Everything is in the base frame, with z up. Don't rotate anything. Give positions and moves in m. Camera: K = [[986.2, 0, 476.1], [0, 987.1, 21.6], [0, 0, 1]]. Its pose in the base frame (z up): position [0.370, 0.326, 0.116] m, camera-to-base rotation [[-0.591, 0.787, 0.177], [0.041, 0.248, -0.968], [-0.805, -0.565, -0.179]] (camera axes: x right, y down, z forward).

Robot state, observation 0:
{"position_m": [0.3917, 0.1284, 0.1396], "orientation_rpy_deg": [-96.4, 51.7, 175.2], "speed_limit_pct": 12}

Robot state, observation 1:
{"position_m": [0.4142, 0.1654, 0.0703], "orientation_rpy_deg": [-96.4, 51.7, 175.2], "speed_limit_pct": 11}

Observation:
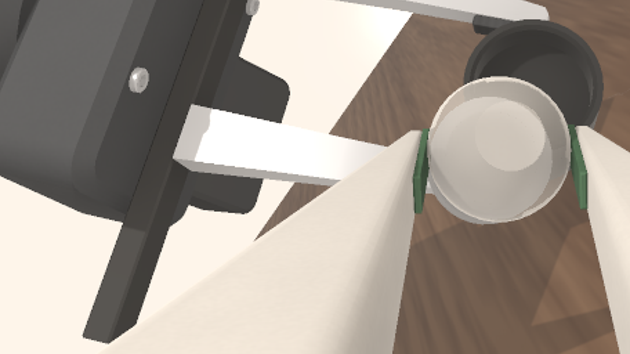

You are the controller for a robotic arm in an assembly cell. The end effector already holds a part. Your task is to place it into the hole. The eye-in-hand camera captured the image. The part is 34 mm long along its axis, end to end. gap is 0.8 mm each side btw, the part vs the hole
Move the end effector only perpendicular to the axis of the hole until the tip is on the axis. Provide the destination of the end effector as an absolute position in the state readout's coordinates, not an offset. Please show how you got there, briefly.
Now at [0.4142, 0.1654, 0.0703]
Move by [-0.0170, -0.0093, 0.0000]
x: 0.4142 - 0.0170 = 0.3972
y: 0.1654 - 0.0093 = 0.1561
z: 0.0703 + 0.0000 = 0.0703
Answer: [0.3972, 0.1561, 0.0703]
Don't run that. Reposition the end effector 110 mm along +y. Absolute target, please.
[0.4142, 0.2754, 0.0703]
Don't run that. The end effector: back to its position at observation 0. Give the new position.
[0.3917, 0.1284, 0.1396]
